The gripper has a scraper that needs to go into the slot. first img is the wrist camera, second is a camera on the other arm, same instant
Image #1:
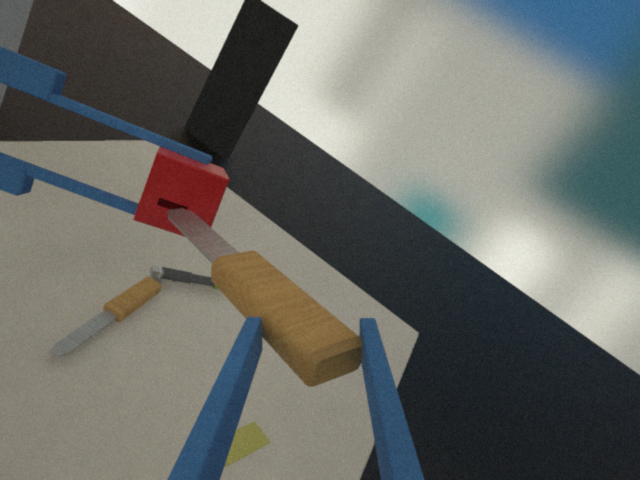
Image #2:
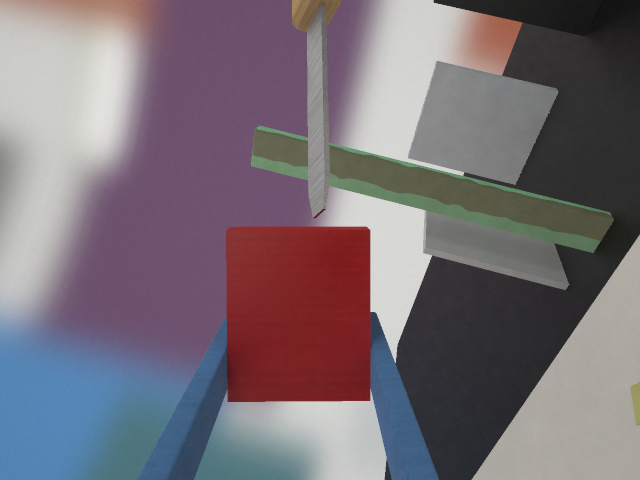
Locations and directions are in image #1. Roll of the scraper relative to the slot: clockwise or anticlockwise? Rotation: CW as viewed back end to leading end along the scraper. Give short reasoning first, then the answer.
Across its leading end, its midline runs from (167, 211) to (182, 209)
Matched to the slot, that would run from (167, 208) to (182, 211)
So it's rolled about 22° anticlockwise
Final answer: Anticlockwise
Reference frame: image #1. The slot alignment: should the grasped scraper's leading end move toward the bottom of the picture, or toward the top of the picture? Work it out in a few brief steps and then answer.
Leading end at (175, 210), slot at (172, 206)
Gap along the axis ≈ 3.4 mm
Pushed straight in, it lands at (175, 208)
Its miss has a component of 2.3 px toward the bottom of the picture
Scale that way ≈ 2.09 px/mm
Offset = 2.3 / 2.09 = 1.1 mm
Final answer: Up
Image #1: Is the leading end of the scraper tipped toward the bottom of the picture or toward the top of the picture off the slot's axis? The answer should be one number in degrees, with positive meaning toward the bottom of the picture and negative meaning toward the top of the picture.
-7
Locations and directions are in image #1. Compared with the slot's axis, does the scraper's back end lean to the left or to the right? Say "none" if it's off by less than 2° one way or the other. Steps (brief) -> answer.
Leading end at (175, 210)
50 mm back along its center line: (217, 249)
If it were straight, that would be at (172, 238)
The difference has a component of 43.5 px to the right
At about 2.75 px/mm, that's 43.5 / 2.75 = 15.8 mm
Its back end leans asin(15.8 / 50) = 18° that way, so its leading end points to the left
Final answer: Right
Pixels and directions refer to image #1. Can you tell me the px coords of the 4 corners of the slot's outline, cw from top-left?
(159, 197), (188, 207), (185, 214), (156, 205)
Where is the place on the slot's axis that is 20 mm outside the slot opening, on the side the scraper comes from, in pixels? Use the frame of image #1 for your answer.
(171, 215)
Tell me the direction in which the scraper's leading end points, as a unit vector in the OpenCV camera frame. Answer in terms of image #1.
[-0.55, -0.35, 0.76]
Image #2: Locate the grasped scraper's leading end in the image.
(319, 213)
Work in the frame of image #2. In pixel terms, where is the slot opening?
(317, 226)
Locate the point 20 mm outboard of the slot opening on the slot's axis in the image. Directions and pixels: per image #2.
(316, 150)
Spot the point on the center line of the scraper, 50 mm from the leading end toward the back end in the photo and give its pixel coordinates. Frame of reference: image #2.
(316, 58)
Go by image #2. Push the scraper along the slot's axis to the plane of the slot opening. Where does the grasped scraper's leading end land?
(319, 226)
